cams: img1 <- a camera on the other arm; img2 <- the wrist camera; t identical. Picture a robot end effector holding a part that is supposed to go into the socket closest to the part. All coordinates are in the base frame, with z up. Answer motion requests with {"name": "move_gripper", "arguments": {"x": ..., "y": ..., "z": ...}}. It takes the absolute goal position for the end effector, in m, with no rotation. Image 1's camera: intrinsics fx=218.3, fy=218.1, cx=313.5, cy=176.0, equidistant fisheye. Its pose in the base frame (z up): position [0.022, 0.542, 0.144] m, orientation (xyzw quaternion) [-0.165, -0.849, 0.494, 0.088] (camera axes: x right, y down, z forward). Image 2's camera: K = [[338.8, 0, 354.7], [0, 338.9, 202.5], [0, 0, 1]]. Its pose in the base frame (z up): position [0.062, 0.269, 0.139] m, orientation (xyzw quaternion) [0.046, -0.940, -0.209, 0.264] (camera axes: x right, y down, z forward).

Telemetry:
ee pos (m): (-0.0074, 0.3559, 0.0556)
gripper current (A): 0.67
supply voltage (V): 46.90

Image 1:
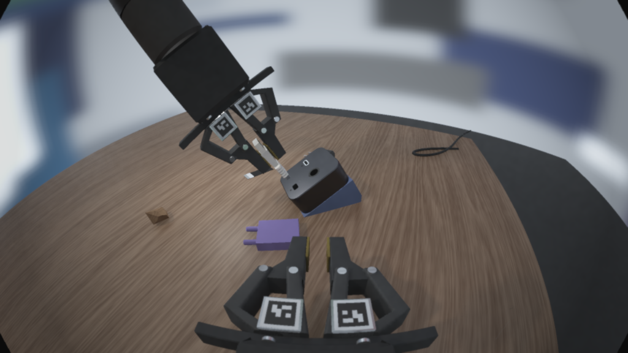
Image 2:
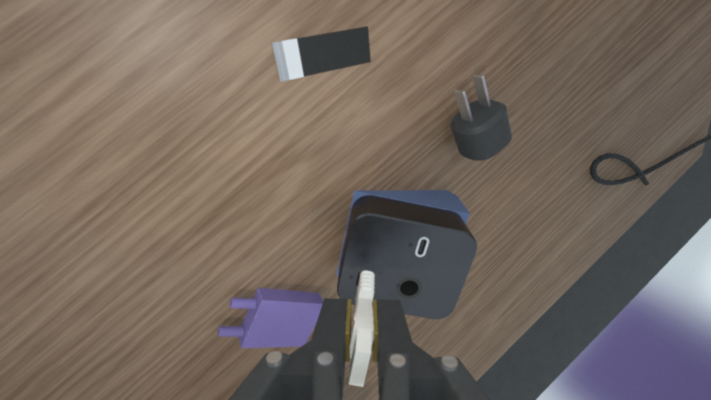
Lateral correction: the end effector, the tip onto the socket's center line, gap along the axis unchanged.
{"name": "move_gripper", "arguments": {"x": -0.0074, "y": 0.3630, "z": 0.0556}}

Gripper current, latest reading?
0.67 A

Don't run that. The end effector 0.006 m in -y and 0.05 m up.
{"name": "move_gripper", "arguments": {"x": -0.0074, "y": 0.3499, "z": 0.1056}}
